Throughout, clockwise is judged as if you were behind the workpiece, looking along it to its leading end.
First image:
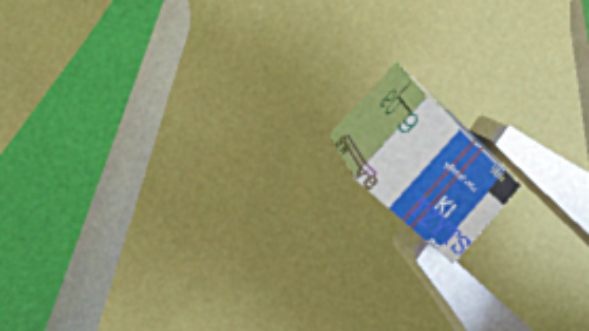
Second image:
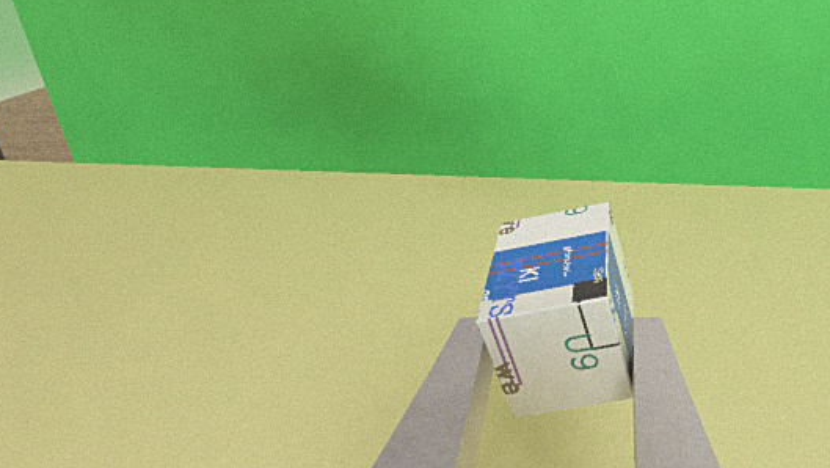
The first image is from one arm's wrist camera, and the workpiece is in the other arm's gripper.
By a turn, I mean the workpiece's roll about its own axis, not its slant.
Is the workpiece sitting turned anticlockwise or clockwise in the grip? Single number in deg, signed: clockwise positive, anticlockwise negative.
-13
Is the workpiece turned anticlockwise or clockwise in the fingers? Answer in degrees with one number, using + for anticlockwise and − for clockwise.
13
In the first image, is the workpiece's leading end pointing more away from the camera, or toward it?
toward
